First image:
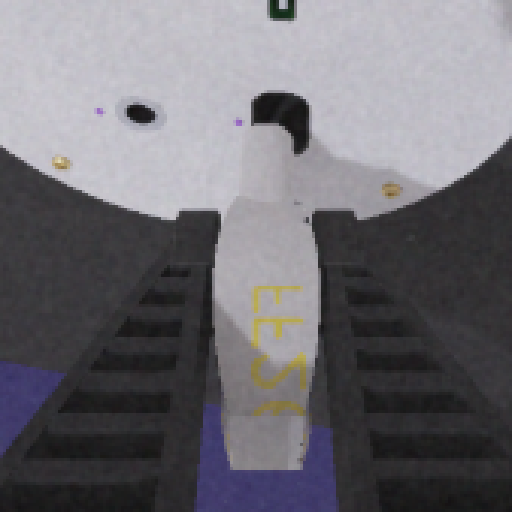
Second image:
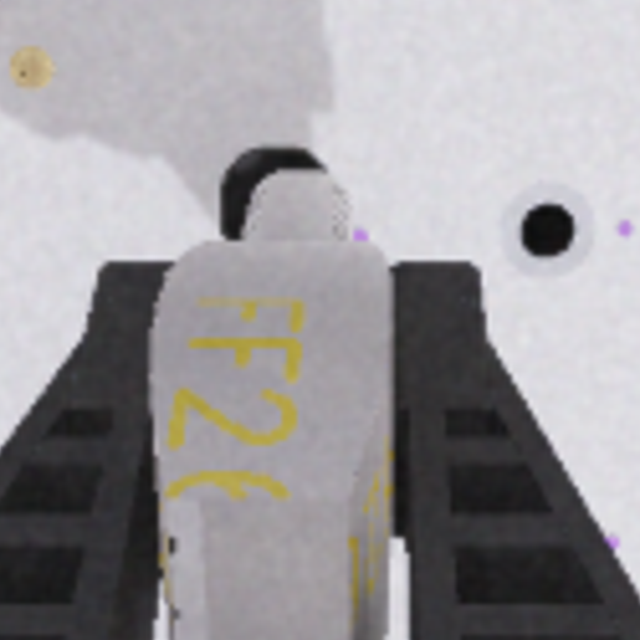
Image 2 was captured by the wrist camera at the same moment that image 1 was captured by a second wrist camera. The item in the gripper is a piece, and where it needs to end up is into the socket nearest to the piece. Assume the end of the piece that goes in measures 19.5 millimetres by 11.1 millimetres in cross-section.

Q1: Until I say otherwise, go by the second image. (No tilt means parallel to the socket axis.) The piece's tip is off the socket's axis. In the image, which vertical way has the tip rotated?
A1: Up
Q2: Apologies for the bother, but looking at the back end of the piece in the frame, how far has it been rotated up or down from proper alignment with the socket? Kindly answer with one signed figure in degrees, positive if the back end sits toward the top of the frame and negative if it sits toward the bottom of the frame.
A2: -9°
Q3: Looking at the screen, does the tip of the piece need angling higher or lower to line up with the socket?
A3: Lower
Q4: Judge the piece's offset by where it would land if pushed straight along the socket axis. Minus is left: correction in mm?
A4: -2.1 mm
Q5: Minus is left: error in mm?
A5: 2.1 mm
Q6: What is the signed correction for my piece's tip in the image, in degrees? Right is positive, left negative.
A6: -6°
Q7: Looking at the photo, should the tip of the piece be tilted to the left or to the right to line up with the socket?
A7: To the left.
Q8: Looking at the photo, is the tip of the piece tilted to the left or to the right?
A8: To the right.
